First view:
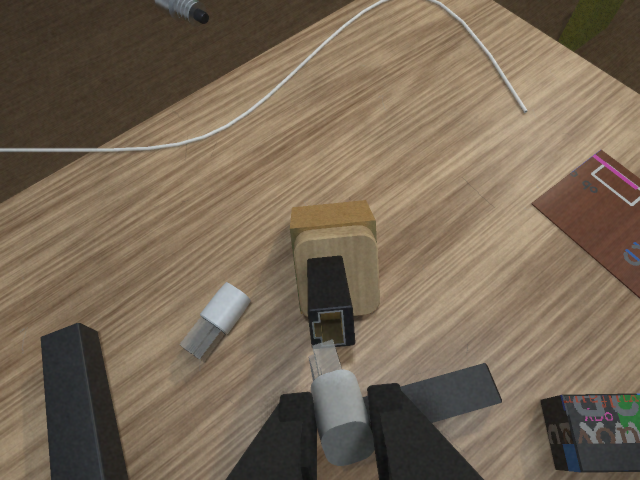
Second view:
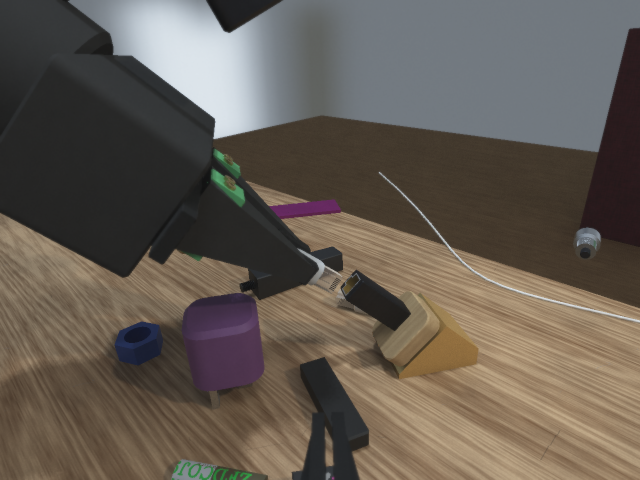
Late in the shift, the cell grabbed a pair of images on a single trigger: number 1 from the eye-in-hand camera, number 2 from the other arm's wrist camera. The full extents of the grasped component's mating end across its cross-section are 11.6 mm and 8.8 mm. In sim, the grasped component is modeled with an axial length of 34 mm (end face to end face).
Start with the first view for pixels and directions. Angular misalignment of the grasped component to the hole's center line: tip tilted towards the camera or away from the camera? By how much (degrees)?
towards, 2 degrees
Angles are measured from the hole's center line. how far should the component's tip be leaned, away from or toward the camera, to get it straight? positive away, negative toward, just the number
+2°
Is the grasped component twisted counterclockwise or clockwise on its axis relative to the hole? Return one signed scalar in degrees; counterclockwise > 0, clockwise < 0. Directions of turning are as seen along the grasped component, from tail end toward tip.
10
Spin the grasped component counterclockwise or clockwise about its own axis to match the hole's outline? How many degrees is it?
clockwise, 10 degrees
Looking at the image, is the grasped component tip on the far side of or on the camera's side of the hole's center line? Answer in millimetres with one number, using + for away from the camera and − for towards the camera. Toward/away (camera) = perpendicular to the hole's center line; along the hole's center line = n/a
5.5
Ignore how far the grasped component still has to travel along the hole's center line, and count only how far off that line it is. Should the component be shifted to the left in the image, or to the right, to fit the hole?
It should be shifted to the right.
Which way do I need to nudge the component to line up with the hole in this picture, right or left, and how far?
Right, 2.3 mm
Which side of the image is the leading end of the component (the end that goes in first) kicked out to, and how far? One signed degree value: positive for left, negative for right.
6°
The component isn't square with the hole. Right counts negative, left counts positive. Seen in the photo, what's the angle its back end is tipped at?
-6°
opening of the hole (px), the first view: x=331, y=328
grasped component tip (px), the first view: x=327, y=356
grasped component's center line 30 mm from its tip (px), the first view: x=345, y=432
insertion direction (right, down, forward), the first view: [-0.03, -0.36, 0.93]
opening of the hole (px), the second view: x=351, y=284
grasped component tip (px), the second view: x=335, y=283
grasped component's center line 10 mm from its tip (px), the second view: x=322, y=276
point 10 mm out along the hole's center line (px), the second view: x=338, y=276
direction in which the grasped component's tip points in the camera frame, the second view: [0.74, 0.44, 0.51]
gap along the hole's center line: 7.0 mm
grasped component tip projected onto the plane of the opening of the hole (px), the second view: x=343, y=289
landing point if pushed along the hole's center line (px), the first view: x=326, y=343
